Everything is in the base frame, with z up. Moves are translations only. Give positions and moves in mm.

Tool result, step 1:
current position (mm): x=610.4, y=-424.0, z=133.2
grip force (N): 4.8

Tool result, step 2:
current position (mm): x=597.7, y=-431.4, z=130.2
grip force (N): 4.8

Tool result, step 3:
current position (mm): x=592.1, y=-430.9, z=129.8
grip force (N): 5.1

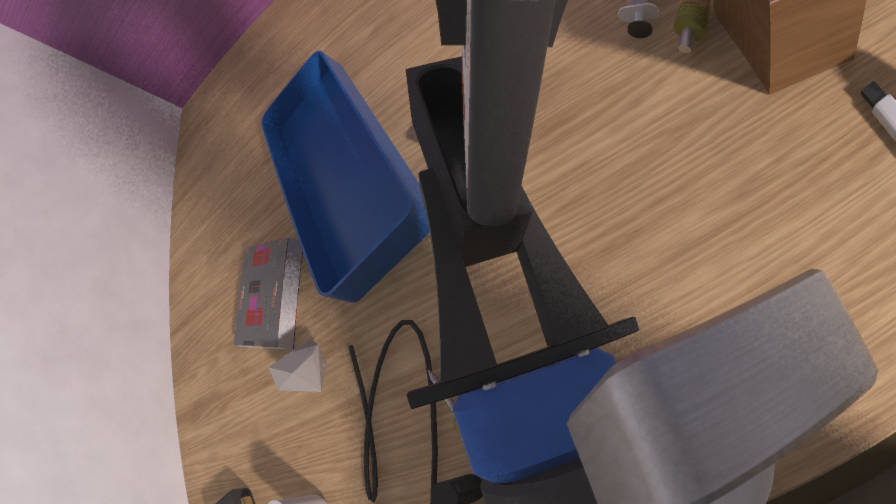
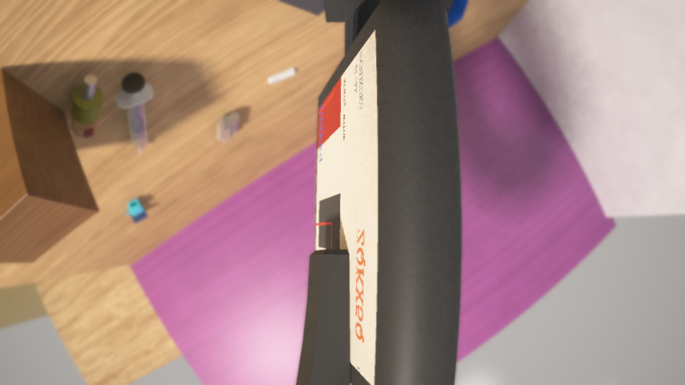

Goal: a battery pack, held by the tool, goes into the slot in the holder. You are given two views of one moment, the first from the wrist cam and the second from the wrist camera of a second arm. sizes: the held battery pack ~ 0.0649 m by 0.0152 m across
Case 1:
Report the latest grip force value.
5.1 N
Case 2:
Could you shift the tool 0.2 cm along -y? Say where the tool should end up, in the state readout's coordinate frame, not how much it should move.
x=592.1, y=-432.9, z=129.8
